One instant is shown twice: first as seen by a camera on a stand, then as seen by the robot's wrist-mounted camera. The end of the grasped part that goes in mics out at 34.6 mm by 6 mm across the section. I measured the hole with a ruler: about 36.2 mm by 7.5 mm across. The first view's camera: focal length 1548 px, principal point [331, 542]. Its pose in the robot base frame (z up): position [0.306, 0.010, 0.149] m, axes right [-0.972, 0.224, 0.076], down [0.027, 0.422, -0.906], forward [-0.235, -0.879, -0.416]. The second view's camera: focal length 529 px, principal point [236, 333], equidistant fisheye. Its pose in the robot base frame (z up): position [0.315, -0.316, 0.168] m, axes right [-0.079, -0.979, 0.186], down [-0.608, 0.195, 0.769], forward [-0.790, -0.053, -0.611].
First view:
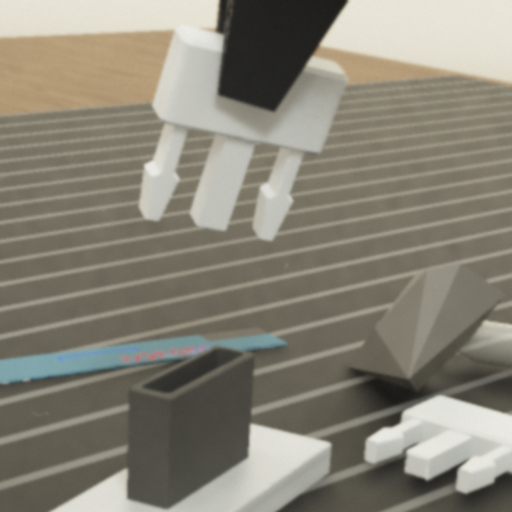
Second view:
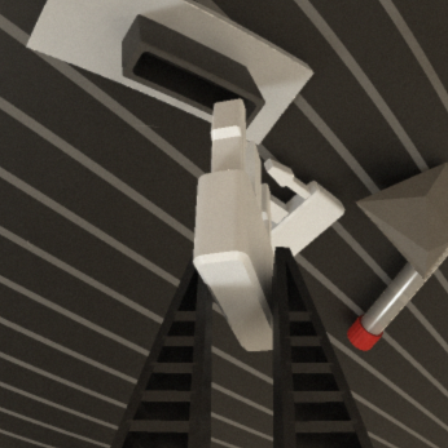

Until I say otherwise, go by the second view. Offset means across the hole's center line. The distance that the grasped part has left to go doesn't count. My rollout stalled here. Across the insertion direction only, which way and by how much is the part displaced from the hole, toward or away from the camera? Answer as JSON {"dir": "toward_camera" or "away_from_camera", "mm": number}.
{"dir": "away_from_camera", "mm": 3.7}

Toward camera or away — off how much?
3.7 mm away from the camera.

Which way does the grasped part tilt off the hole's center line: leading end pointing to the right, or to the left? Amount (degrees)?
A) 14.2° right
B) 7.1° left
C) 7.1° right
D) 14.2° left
A

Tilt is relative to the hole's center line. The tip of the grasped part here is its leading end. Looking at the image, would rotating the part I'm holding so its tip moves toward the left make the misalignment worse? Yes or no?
No

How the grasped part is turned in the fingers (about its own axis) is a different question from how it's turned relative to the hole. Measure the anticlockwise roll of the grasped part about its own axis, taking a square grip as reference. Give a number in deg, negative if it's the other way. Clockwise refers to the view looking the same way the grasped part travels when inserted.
12.8

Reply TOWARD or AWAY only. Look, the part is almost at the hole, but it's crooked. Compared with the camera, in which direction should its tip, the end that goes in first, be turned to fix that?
AWAY

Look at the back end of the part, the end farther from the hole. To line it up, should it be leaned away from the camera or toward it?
Toward it

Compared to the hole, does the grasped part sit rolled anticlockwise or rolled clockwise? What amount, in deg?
clockwise, 42.0°

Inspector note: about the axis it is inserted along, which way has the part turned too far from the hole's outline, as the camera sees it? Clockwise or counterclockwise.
clockwise
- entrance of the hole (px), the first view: [194, 369]
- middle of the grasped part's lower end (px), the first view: [207, 223]
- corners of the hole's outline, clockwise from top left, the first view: [138, 387], [218, 347], [246, 353], [168, 394]
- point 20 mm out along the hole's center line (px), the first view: [198, 284]
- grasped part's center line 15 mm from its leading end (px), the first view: [227, 163]
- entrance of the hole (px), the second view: [196, 88]
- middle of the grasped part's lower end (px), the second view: [244, 151]
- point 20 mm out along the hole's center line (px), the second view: [207, 121]
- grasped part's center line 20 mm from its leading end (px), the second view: [244, 221]
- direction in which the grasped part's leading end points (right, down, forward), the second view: [0.01, -0.91, 0.41]
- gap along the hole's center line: 32.1 mm
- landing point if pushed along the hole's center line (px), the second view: [221, 92]
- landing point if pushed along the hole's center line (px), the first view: [201, 360]

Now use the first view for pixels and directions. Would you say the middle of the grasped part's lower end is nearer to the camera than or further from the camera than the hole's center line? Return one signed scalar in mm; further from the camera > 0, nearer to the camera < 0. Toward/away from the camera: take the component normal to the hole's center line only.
6.8

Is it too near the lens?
No
